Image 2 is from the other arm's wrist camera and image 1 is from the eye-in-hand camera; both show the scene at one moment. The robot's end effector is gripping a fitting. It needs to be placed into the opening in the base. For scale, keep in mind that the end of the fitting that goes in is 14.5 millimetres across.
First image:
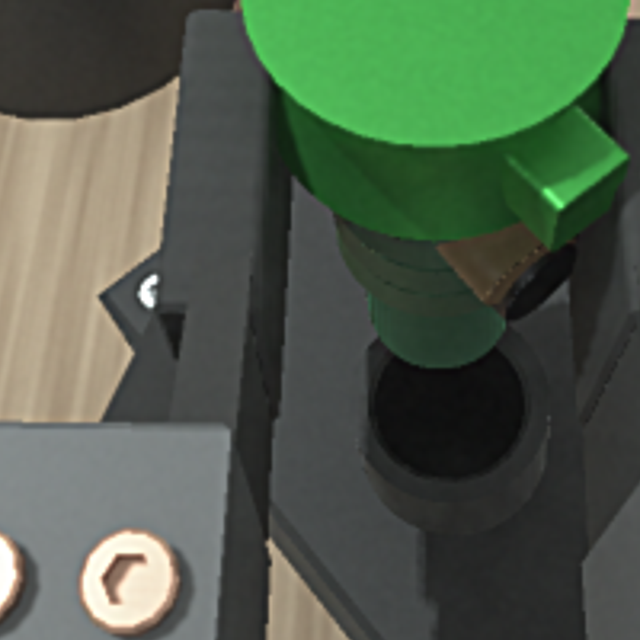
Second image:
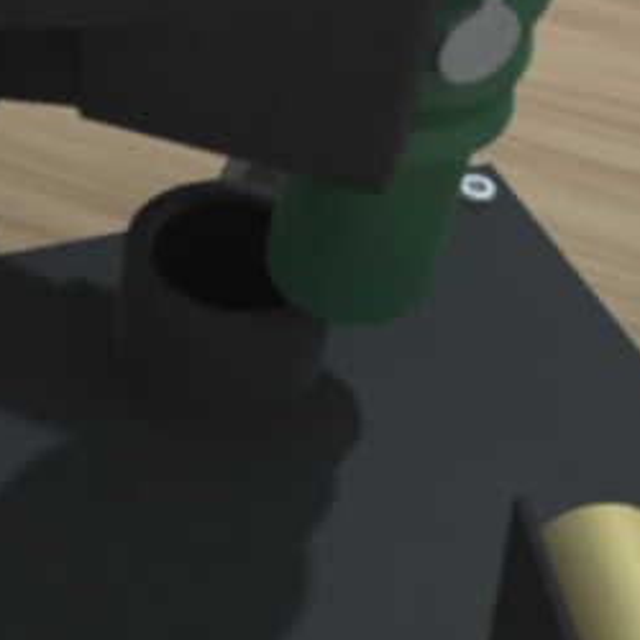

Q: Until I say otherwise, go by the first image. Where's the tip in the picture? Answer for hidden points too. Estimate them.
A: (439, 302)
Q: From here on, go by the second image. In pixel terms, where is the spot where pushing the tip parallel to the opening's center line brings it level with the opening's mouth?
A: (345, 277)
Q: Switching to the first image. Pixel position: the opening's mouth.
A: (448, 400)
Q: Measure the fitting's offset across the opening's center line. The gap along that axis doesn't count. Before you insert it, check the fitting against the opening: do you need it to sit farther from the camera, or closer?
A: Closer
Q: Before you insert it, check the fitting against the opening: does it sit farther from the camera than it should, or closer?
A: Farther
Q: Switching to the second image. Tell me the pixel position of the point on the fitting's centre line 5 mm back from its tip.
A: (358, 224)
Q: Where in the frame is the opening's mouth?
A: (235, 250)
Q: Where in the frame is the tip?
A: (347, 269)
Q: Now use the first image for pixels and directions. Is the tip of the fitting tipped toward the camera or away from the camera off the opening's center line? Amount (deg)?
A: Away, 1°
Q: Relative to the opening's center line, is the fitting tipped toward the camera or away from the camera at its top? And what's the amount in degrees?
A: Toward, 1°
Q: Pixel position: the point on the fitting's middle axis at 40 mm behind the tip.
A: (436, 94)
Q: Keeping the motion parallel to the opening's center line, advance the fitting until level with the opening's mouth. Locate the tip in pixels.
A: (439, 306)
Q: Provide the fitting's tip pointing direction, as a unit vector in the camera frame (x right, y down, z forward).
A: [0.04, 0.56, 0.83]
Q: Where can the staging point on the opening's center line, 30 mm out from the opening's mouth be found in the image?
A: (434, 270)
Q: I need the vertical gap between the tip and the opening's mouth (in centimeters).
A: 0.1 cm
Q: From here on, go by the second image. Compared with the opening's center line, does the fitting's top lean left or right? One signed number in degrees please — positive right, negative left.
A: -1
